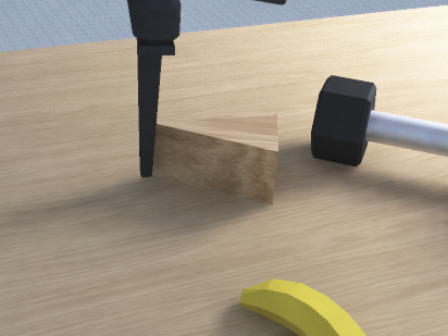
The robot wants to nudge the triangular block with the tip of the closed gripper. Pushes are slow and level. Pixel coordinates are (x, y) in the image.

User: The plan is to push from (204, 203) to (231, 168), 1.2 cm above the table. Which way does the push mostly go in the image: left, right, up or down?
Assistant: up

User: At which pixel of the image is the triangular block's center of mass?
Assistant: (233, 155)

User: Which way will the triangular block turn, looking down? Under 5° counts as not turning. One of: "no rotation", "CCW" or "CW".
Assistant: no rotation
